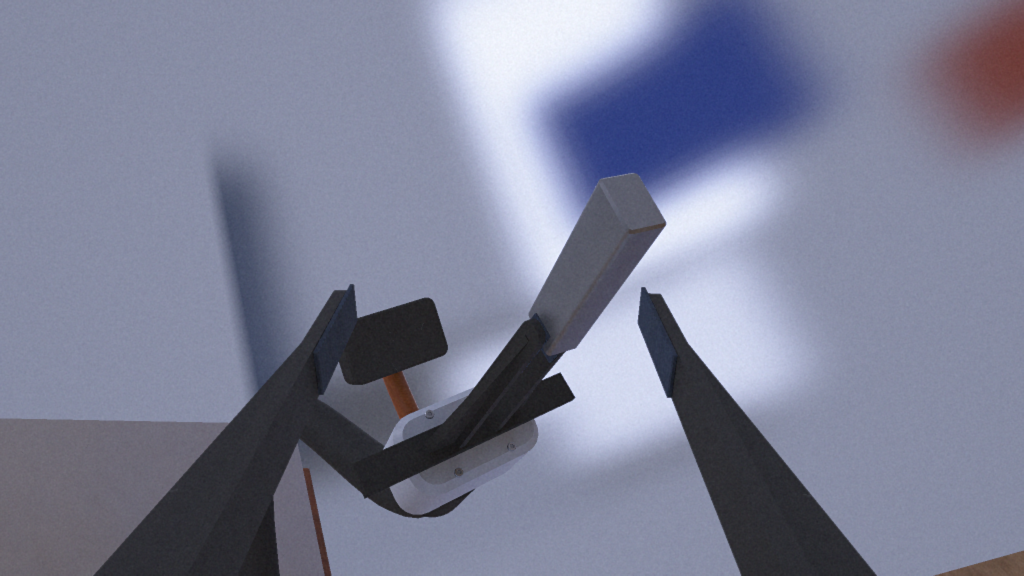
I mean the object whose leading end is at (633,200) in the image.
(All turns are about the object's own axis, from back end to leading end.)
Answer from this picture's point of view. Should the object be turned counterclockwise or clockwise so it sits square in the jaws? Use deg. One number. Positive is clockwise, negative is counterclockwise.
-8
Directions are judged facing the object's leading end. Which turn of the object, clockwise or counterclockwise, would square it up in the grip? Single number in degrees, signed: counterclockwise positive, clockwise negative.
8
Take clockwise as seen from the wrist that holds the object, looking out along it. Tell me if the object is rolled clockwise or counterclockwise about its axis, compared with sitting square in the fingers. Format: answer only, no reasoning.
counterclockwise
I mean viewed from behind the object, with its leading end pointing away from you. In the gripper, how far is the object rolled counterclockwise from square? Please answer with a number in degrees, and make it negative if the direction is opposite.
8
